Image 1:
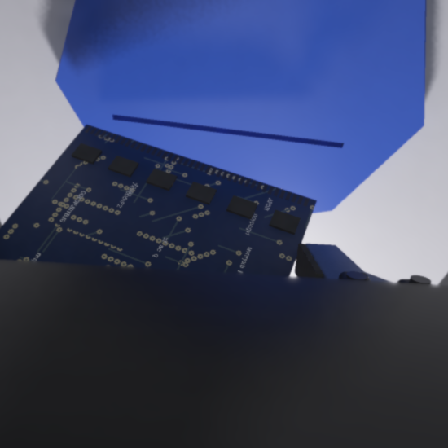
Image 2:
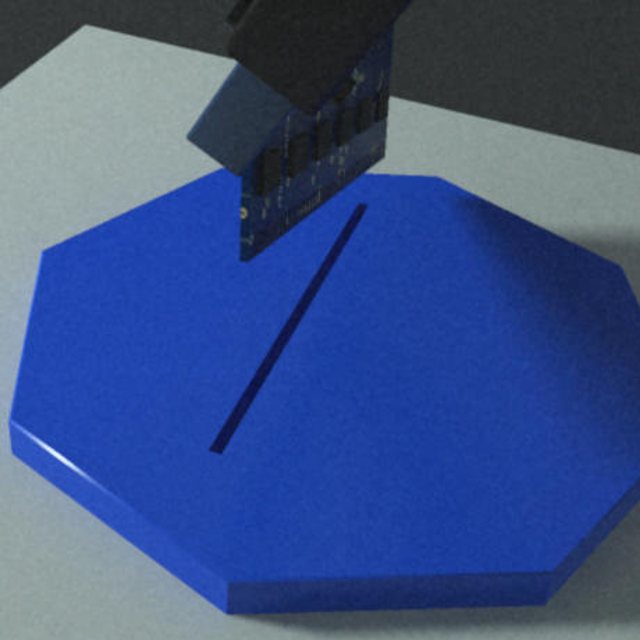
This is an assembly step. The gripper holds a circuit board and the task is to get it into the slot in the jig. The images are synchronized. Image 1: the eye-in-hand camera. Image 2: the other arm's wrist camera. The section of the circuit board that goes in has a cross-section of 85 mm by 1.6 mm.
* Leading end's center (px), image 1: (195, 161)
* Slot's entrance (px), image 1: (226, 131)
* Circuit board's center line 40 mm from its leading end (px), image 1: (141, 252)
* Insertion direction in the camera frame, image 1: [0.12, -0.75, 0.65]
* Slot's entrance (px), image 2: (300, 309)
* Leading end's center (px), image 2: (325, 200)
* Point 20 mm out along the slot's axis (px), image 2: (307, 221)
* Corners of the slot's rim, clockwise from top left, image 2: (357, 205), (367, 207), (224, 449), (211, 445)
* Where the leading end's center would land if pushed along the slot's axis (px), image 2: (317, 285)
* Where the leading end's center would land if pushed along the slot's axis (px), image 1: (202, 127)
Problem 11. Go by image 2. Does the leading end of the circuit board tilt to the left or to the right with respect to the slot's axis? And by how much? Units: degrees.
Right, 2 deg
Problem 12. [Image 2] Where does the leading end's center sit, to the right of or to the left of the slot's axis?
Right
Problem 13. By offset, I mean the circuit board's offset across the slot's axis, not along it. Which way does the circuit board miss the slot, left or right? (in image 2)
right
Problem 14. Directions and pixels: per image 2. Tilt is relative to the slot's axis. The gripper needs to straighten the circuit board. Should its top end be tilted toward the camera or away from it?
toward
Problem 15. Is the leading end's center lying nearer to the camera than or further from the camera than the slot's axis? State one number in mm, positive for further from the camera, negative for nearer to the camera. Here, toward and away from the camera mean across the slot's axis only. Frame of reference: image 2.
+9
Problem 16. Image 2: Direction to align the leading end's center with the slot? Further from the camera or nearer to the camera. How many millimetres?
Nearer, 9 mm
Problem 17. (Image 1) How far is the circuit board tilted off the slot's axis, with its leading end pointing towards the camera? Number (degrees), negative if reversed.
+8
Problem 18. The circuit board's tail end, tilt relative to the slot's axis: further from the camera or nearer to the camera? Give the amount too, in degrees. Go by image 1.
Further, 8 deg
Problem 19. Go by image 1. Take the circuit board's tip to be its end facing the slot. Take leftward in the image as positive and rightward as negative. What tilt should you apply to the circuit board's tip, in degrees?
15°
